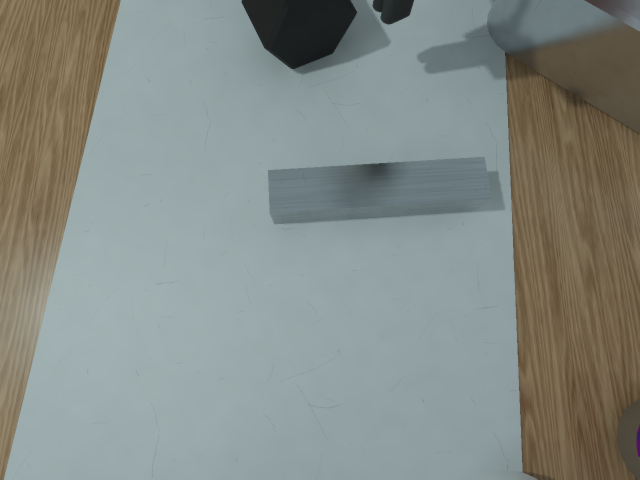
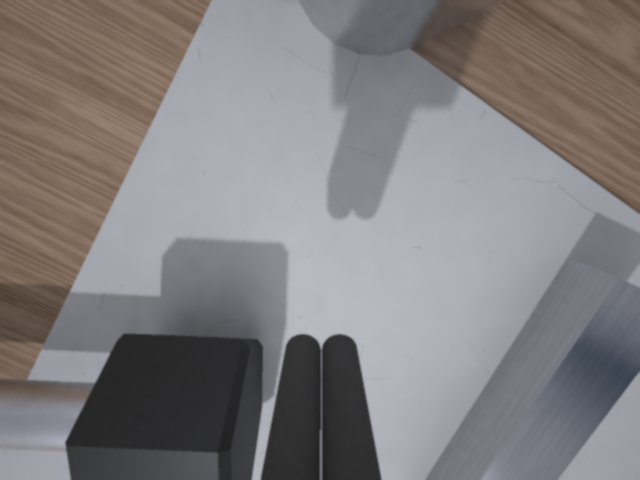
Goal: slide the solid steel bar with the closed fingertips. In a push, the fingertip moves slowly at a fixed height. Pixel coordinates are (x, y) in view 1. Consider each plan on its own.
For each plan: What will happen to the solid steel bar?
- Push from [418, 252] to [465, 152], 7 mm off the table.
It slides, and turns counterclockwise by about 30° (seen from above).
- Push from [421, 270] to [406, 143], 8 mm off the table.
It slides, and turns counterclockwise by about 45° (seen from above).
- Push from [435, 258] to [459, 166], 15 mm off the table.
It slides, and turns counterclockwise by about 25° (seen from above).
